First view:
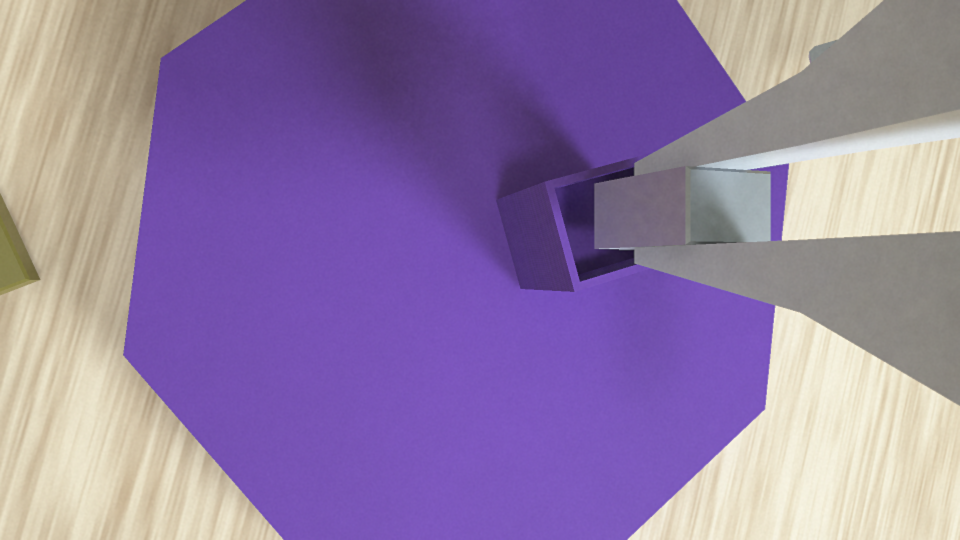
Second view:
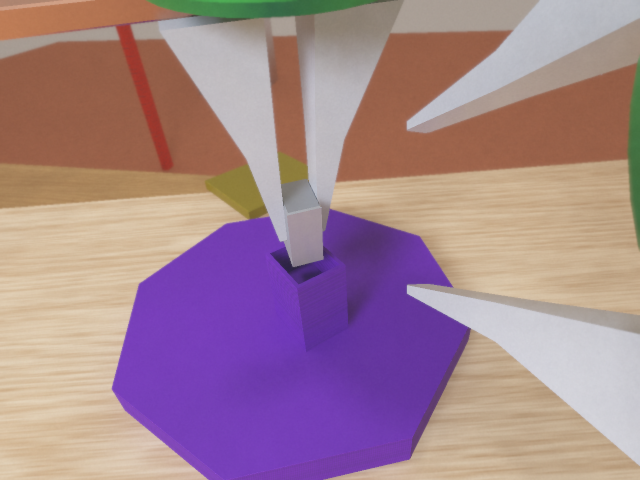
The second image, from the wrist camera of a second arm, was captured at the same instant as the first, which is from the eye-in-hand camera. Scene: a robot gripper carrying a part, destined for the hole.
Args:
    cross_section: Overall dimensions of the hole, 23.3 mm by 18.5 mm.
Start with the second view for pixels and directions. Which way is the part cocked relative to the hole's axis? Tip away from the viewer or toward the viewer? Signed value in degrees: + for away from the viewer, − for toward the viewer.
9.5
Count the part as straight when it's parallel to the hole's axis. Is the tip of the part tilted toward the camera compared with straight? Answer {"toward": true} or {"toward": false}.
{"toward": false}
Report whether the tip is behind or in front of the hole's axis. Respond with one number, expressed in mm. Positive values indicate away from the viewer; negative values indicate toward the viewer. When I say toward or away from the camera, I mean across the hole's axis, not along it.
0.2
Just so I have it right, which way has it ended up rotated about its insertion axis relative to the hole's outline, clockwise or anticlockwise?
Clockwise
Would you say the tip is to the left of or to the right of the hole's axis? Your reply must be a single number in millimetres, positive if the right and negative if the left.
-0.1
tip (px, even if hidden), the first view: [631, 217]
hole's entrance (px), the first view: [622, 219]
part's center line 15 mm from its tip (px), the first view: [682, 212]
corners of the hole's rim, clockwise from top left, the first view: [554, 187], [663, 157], [686, 249], [579, 281]
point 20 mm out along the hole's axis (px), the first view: [671, 210]
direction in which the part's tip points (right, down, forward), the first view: [-0.39, 0.00, 0.92]
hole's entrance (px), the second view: [303, 258]
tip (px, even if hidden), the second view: [302, 248]
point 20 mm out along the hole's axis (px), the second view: [298, 216]
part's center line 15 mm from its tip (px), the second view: [299, 220]
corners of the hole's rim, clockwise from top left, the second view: [269, 253], [308, 236], [339, 264], [298, 284]
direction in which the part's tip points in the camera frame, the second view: [0.02, 0.70, 0.71]
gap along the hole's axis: 4.8 mm
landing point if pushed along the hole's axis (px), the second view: [303, 258]
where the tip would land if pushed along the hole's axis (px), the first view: [620, 219]
